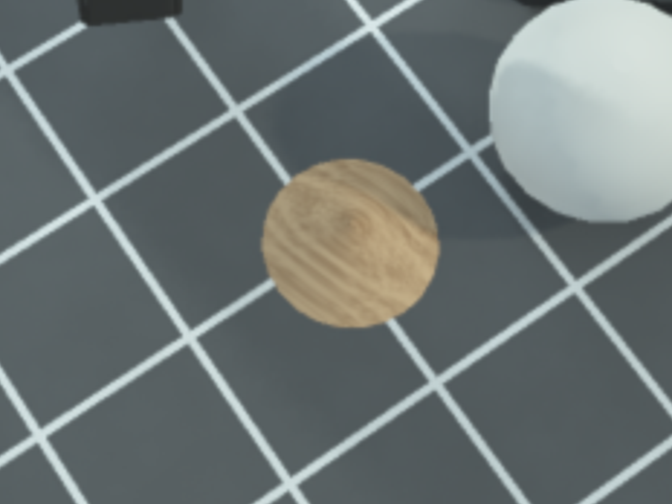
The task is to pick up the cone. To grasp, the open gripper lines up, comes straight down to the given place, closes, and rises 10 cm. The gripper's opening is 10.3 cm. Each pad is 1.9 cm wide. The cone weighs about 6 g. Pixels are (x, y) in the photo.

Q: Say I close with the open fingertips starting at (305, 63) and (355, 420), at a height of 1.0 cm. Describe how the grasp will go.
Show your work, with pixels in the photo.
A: Way in: clear.
The fingers overlap it by 0.6 cm from their tips.
They meet a corner or a slope.
That's too steep for friction to hold.
Answer: It slips out of the fingers as they lift.
